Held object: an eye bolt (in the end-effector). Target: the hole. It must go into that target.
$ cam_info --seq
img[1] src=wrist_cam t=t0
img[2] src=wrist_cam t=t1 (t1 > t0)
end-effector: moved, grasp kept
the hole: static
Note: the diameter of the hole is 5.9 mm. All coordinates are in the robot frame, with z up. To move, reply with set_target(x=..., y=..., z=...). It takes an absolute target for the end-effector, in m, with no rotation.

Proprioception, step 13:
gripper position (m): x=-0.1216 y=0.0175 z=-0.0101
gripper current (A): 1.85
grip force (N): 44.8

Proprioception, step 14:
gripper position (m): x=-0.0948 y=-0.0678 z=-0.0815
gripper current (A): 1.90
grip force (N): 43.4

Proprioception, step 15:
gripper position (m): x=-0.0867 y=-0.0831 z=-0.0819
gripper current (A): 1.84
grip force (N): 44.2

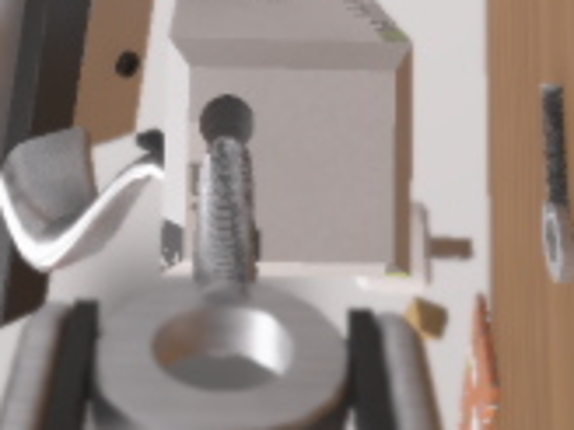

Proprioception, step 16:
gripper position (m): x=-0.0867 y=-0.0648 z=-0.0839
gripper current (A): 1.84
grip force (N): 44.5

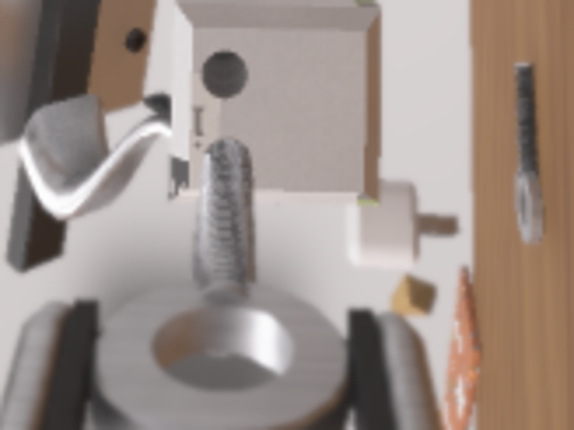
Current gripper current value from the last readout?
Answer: 1.84 A
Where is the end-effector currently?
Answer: x=-0.0867 y=-0.0648 z=-0.0839
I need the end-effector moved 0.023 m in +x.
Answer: set_target(x=-0.0637, y=-0.0648, z=-0.0839)
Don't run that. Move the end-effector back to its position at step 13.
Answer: set_target(x=-0.1216, y=0.0175, z=-0.0101)
